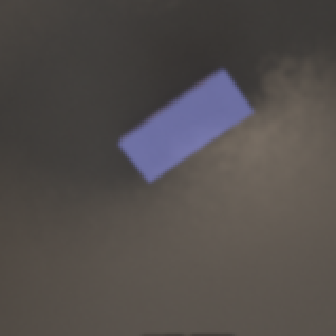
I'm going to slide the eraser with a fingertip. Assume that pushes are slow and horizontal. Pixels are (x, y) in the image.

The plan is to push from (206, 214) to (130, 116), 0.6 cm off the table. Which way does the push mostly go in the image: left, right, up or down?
up

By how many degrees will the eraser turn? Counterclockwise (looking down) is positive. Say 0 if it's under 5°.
-55
